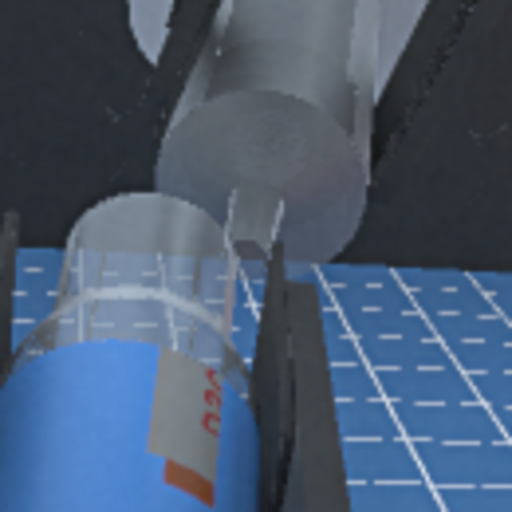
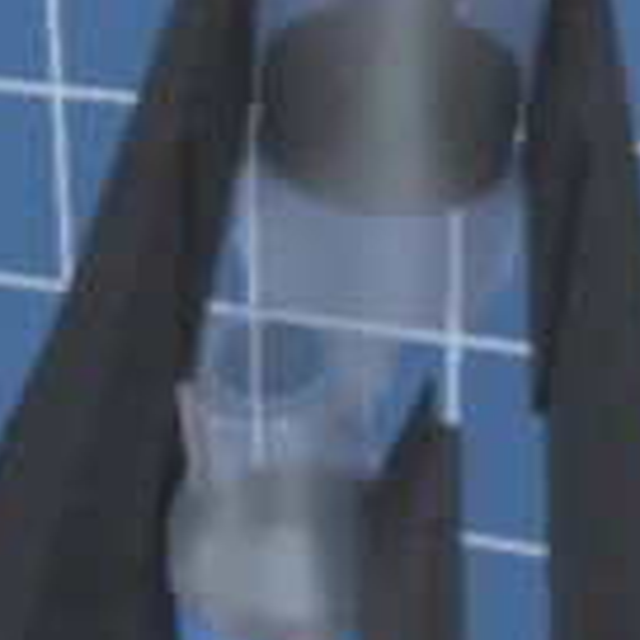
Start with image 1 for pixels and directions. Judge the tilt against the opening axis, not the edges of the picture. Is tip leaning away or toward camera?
toward

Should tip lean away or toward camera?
away

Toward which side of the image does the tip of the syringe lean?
Left

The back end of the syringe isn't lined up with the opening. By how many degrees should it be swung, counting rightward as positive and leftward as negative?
-4.2°

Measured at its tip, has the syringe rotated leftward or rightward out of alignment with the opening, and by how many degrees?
Leftward, 4.2°

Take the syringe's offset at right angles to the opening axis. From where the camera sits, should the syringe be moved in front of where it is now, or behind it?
behind

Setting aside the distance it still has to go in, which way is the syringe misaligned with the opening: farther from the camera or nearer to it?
Nearer

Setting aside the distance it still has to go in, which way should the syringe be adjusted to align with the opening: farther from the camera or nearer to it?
Farther

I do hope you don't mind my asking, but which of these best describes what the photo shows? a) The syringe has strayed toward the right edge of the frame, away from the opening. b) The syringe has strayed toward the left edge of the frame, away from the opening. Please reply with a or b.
a

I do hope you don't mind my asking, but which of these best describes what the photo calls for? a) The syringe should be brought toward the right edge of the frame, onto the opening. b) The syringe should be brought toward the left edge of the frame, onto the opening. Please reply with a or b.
b
